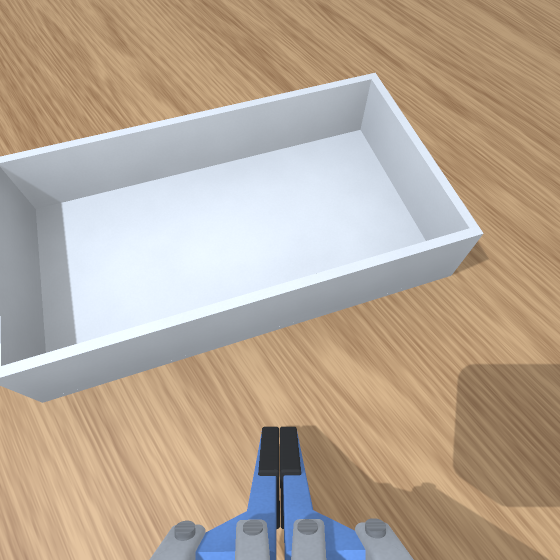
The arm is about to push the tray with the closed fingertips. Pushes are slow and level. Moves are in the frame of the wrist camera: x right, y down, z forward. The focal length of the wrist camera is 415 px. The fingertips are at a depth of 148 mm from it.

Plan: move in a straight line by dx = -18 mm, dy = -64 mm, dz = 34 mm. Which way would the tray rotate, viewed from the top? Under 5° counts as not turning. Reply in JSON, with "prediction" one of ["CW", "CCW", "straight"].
{"prediction": "straight"}

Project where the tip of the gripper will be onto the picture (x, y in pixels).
(239, 273)
